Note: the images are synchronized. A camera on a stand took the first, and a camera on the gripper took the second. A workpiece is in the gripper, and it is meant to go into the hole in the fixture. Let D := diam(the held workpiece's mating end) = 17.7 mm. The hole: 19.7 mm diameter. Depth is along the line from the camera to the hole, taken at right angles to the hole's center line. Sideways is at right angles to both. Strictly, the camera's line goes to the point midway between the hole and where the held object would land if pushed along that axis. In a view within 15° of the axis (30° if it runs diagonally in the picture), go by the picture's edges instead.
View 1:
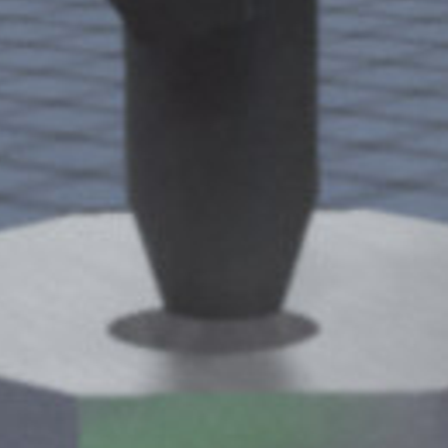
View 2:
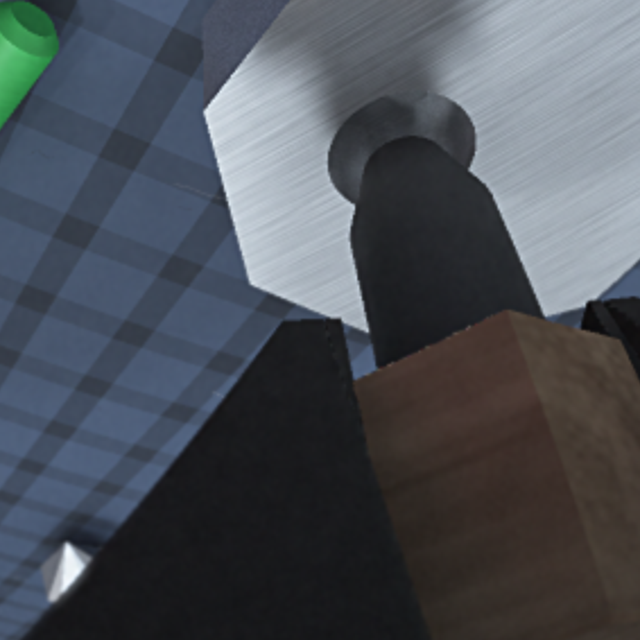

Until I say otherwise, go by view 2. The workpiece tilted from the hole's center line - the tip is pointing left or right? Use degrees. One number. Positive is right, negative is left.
0

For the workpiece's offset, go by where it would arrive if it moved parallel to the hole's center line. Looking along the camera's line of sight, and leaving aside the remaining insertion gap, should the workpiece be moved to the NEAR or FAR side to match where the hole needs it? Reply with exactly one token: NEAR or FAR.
NEAR

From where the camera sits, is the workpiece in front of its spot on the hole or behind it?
behind

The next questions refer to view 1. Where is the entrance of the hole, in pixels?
[213, 328]

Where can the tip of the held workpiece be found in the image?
[223, 306]

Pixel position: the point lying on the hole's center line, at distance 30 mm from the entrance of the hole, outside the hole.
[210, 5]

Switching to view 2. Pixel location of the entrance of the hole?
[403, 155]

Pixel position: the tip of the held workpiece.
[405, 171]

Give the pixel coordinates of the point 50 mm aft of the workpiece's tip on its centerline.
[515, 529]

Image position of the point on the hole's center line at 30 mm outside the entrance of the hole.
[461, 334]

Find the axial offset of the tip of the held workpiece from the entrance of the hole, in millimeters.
2.0 mm

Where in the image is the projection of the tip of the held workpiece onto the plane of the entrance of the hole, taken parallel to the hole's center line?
[402, 161]

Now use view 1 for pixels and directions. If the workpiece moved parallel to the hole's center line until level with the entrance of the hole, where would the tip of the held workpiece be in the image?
[223, 328]
